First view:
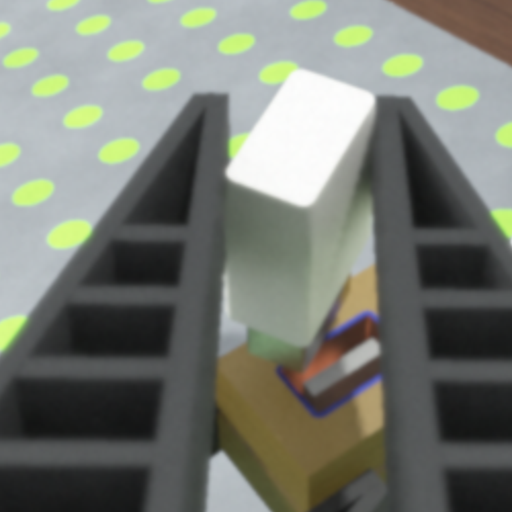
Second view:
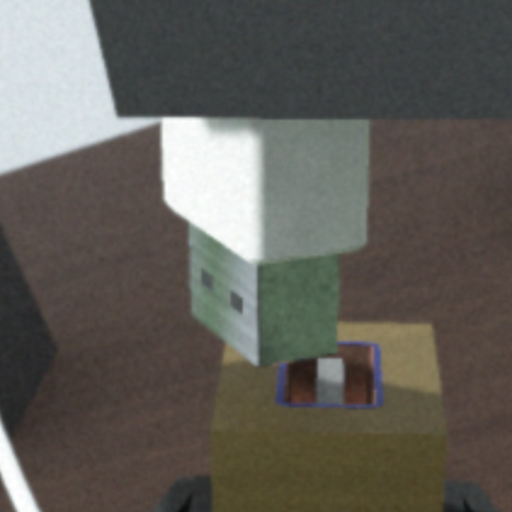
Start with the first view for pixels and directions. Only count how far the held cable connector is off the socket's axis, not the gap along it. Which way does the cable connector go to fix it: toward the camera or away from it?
Toward the camera, 3.0 mm.
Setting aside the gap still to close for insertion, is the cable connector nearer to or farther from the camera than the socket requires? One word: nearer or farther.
farther
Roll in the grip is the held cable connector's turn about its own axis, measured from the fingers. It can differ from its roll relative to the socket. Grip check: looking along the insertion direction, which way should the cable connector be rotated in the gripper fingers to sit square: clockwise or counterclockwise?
Counterclockwise
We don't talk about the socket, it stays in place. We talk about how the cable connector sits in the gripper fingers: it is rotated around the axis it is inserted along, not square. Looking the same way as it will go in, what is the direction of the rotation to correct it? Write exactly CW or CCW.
CCW
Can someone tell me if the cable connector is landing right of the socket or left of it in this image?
It's landing left of it.
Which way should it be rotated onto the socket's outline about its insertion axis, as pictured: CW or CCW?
CW
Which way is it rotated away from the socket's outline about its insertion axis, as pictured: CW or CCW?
CCW
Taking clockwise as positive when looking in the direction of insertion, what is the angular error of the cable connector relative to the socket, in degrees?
-28°
